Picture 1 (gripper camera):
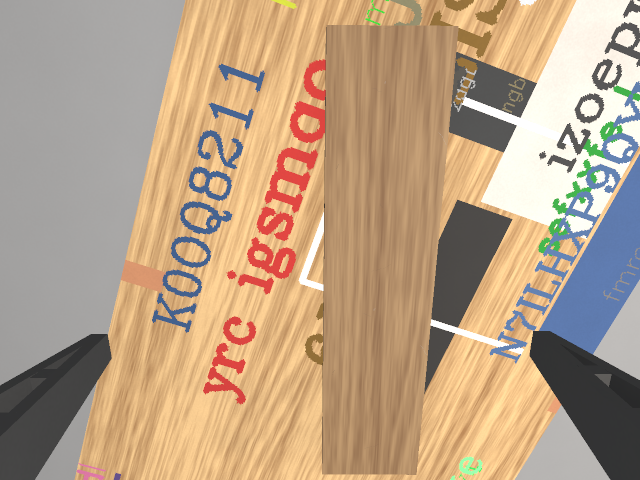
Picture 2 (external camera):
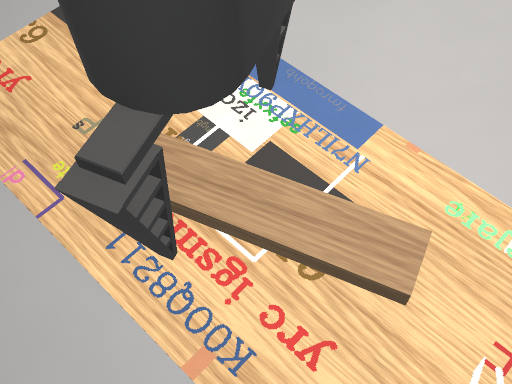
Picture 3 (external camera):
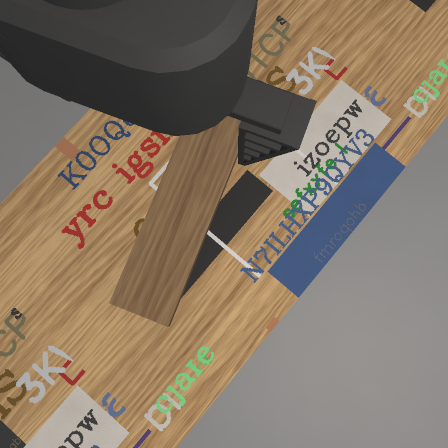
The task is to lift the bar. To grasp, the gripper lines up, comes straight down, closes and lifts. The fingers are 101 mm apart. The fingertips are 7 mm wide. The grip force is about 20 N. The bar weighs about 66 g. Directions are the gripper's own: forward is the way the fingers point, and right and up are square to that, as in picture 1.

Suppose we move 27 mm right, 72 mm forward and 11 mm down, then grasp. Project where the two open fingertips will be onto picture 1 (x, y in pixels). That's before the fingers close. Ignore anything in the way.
(260, 270) and (515, 269)

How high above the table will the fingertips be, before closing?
5 mm

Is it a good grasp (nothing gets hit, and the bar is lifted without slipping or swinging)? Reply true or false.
true
